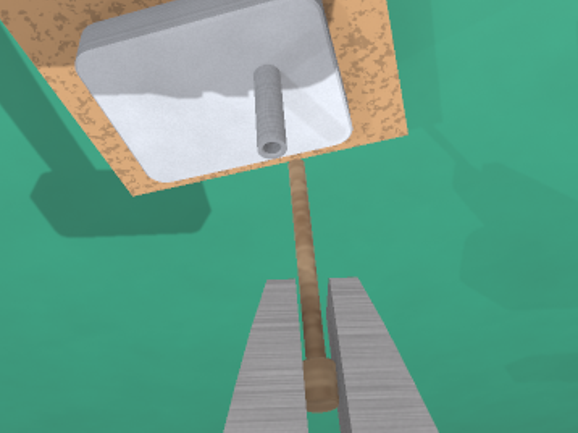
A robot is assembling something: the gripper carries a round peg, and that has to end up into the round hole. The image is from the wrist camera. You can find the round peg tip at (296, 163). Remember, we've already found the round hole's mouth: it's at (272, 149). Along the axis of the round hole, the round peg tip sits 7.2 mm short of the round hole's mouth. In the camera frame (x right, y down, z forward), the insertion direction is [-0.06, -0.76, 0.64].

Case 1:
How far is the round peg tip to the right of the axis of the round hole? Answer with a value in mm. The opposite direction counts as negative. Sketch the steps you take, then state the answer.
Leading end at (296, 163), round hole at (272, 149)
Gap along the axis ≈ 7.2 mm
Pushed straight in, it lands at (294, 144)
Its miss has a component of 22.5 px to the right
Scale that way ≈ 3.42 px/mm
Offset = 22.5 / 3.42 = 6.6 mm
Final answer: 6.6

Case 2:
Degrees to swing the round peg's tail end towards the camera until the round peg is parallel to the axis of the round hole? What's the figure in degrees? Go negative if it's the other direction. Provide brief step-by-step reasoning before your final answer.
If it were straight, the round peg would be seen about 49° from end-on
It's seen about 49° from end-on
Its tail end leans 49 - 49 = 0°
Final answer: 0

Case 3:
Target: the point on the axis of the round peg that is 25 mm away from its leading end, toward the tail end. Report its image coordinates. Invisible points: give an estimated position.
(303, 236)

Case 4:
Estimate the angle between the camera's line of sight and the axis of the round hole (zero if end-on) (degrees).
48

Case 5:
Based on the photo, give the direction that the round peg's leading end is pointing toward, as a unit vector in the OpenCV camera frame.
[-0.06, -0.76, 0.64]

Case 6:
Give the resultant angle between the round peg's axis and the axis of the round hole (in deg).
0
